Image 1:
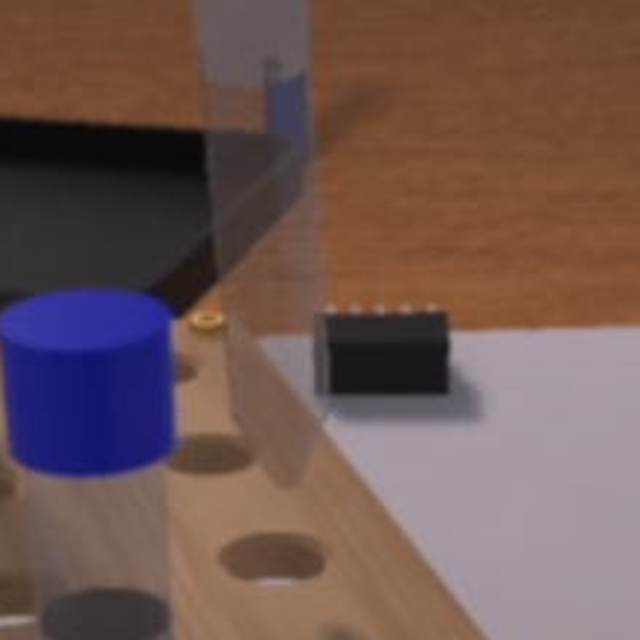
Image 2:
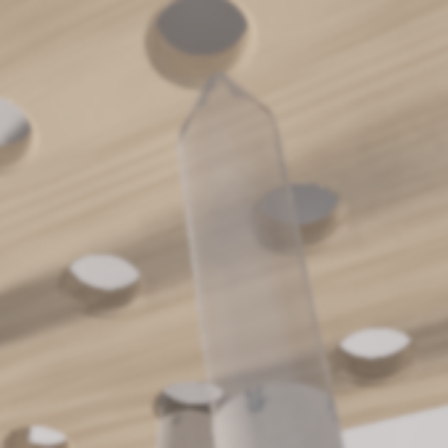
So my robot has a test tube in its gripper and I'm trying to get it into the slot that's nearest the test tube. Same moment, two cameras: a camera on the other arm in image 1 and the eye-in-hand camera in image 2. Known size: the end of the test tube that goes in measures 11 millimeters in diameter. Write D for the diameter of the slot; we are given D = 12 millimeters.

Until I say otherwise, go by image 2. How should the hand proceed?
Tilt the test tube's rear end 9 deg left, pivoting on its leading end. Move the test tube 0.25 cm left and 0.21 cm away from the camera. Then guide it straight in.
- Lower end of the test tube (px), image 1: (286, 483)
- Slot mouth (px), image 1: (275, 557)
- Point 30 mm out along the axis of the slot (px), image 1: (269, 314)
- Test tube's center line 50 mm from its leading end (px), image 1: (253, 56)
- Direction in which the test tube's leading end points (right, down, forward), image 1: [0.06, 0.77, 0.63]
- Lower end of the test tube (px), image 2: (218, 82)
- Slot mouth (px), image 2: (200, 42)
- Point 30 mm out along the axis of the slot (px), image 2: (185, 208)
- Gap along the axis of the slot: 1.08 cm
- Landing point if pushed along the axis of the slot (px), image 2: (222, 27)
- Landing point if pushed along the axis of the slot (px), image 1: (288, 568)

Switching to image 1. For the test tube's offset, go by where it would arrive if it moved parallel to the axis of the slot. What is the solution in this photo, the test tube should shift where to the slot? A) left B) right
A
